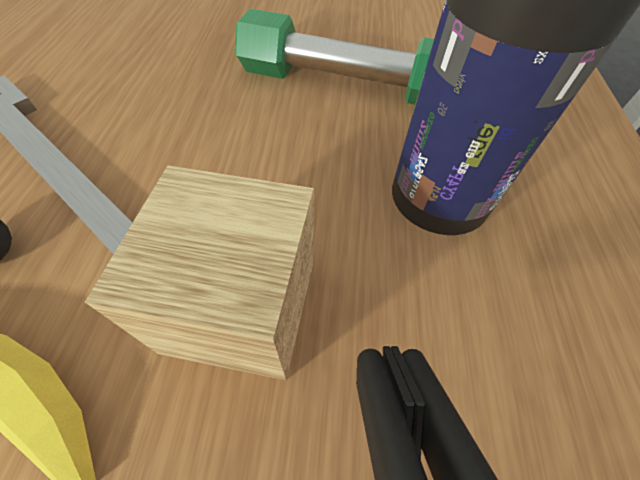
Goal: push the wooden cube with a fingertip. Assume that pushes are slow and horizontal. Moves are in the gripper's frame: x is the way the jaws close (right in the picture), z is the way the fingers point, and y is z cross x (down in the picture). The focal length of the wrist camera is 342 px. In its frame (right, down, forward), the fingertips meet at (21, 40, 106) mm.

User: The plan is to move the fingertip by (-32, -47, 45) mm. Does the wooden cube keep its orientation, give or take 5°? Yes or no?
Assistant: No

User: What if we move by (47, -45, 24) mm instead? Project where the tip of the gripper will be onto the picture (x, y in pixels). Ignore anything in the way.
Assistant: (513, 216)

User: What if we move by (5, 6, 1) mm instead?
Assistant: (401, 383)
